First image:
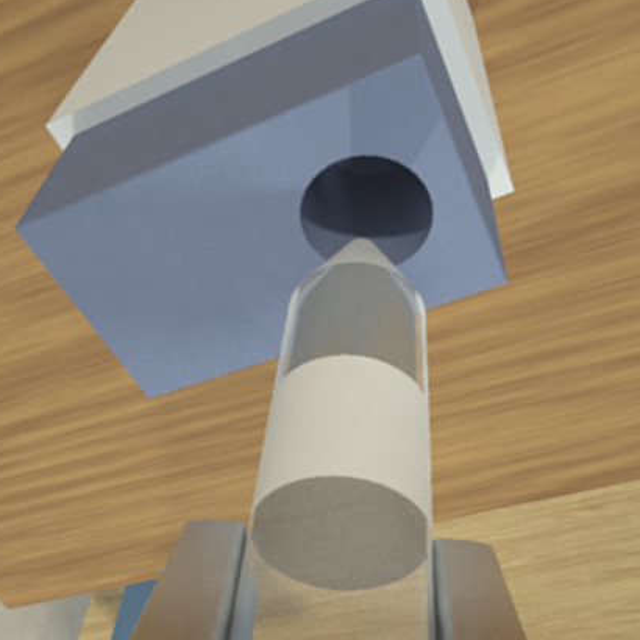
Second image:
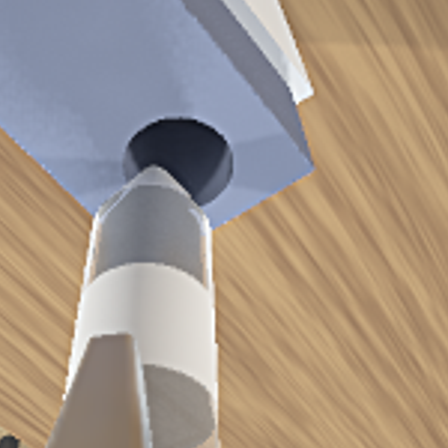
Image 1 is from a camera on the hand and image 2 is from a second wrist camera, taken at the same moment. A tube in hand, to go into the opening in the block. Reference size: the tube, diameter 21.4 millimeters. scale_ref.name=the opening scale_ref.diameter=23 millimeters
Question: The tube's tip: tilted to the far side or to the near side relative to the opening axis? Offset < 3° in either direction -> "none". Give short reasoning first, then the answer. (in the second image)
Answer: If it were straight, the tube would be seen about 33° from end-on
It's seen about 32° from end-on
Its rear end leans 33 - 32 = 1° to the near side, so its tip points to the far side
Final answer: none

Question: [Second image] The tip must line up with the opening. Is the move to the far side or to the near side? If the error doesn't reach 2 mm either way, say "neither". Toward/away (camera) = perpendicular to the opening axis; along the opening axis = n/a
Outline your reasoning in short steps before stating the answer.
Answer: The second image: tip at (154, 177), opening at (178, 165)
The first image: tip at (361, 251), opening at (366, 216)
Let g be the gap along the axis, d the offset away from the second image's camera, and s the offset to the right in the second image
s ≈ -4.8 mm
In the second image it looks 2.3 mm out along the axis: 0.54 g + 0.84 d + 0.03 s = 2.3
In the first image it looks -0.6 mm across the axis (right is positive): 0.97 d + 0.25 s = -0.6
Solving: g = 3.6 mm, d = 0.6 mm
Final answer: neither

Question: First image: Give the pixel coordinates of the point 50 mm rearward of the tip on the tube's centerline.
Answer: (345, 467)

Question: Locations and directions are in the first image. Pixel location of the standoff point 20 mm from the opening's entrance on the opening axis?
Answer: (363, 283)

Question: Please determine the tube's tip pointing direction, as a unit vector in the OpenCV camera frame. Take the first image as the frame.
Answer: [0.08, -0.65, 0.75]

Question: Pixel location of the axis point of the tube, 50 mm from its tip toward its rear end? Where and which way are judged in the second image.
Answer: (144, 358)

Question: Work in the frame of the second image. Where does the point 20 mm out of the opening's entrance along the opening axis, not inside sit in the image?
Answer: (178, 224)

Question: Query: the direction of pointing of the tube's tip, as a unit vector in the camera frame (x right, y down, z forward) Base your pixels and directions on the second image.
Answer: [0.07, -0.64, 0.77]

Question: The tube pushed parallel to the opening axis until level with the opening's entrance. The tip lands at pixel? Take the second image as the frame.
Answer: (154, 167)

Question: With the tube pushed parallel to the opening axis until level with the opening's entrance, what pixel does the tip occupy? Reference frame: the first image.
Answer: (361, 240)
